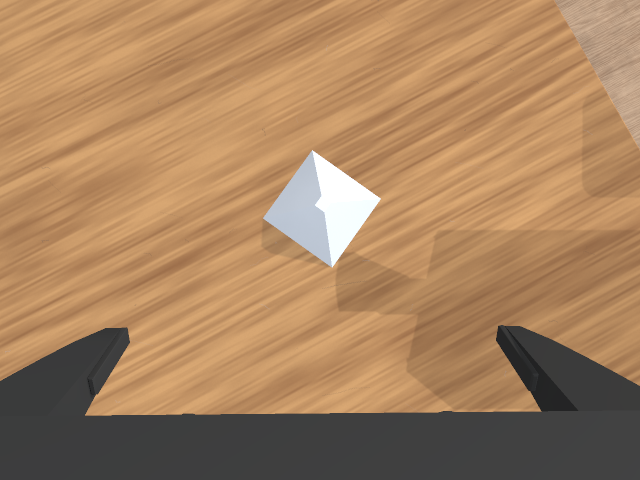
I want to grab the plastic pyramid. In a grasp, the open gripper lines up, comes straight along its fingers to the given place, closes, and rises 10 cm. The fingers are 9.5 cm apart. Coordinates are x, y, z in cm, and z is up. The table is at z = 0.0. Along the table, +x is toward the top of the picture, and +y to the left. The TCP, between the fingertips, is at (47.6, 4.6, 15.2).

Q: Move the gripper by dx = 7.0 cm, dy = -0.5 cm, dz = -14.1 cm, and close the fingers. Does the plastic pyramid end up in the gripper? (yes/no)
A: no

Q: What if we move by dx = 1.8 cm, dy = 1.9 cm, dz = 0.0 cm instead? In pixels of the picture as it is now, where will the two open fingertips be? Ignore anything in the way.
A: (55, 263) and (421, 262)

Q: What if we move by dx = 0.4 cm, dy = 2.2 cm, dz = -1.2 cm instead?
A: (68, 315) and (403, 314)

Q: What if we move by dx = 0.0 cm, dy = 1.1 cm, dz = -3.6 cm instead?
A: (136, 319) and (420, 317)
